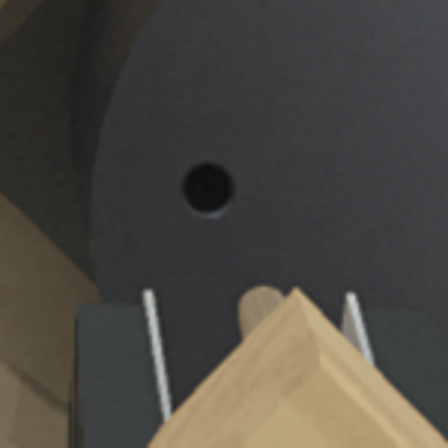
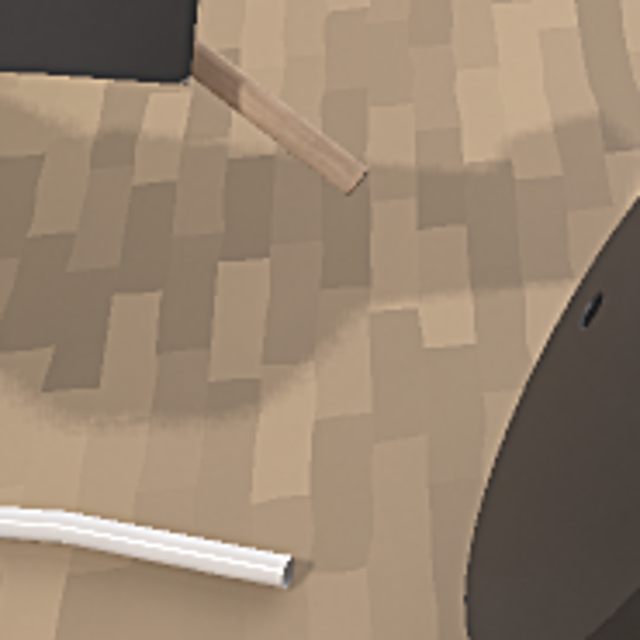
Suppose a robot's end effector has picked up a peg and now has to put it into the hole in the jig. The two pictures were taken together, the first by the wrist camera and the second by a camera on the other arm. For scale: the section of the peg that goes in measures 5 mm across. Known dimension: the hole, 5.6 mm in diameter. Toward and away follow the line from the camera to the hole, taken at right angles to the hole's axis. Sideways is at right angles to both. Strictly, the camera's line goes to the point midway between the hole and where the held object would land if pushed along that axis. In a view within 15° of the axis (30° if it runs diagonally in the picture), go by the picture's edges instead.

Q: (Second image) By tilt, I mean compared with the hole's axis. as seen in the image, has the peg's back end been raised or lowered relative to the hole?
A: it's been raised.
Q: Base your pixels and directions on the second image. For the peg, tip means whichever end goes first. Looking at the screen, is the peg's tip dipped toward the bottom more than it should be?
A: Yes
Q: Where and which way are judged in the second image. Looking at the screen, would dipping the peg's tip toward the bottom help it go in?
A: No
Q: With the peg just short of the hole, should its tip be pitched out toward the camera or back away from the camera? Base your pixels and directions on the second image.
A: Back away from the camera
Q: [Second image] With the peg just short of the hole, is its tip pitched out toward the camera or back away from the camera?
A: Out toward the camera
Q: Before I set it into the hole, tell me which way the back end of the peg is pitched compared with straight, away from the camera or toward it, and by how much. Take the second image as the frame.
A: Away from the camera by 6°
